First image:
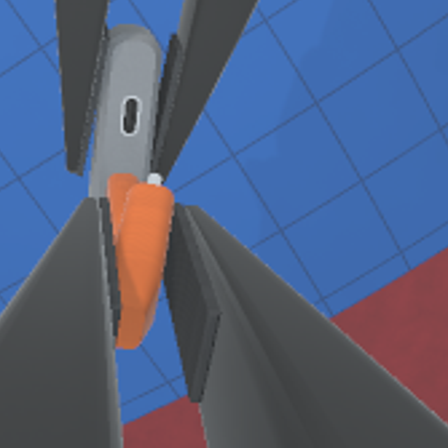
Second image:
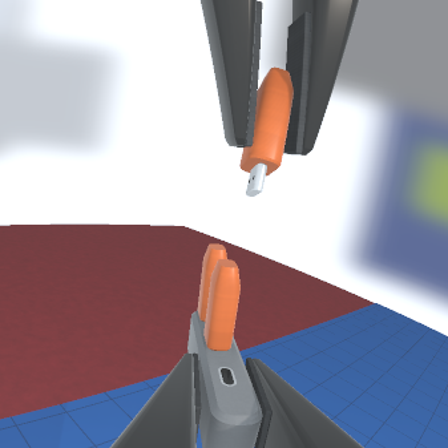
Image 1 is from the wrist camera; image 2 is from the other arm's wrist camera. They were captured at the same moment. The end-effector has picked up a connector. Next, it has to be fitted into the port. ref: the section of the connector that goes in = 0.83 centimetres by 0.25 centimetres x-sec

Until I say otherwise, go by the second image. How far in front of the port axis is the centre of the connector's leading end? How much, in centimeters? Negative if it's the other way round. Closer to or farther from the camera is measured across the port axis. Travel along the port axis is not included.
0.01
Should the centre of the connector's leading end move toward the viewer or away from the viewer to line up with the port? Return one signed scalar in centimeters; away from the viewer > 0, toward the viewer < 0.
0.01
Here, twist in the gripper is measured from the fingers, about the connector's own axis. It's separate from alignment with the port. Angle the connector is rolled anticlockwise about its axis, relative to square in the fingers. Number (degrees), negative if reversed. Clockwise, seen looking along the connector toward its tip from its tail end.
2
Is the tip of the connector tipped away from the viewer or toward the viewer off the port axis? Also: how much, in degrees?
19 degrees toward
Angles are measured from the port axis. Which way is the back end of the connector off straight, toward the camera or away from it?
Away from the camera, by 19°.
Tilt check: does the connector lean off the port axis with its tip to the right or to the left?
left
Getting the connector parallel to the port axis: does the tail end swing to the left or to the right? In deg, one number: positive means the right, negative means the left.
-5
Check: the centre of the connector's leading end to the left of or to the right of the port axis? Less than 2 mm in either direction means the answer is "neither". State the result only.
neither
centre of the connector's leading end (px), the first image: (153, 190)
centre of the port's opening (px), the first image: (130, 115)
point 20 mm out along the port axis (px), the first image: (137, 139)
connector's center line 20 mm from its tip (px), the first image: (138, 263)
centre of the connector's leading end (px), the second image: (253, 193)
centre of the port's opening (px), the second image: (227, 376)
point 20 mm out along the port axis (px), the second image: (238, 312)
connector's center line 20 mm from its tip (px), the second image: (268, 122)
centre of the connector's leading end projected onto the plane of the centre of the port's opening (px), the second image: (226, 376)
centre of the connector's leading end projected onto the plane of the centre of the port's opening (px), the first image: (131, 115)
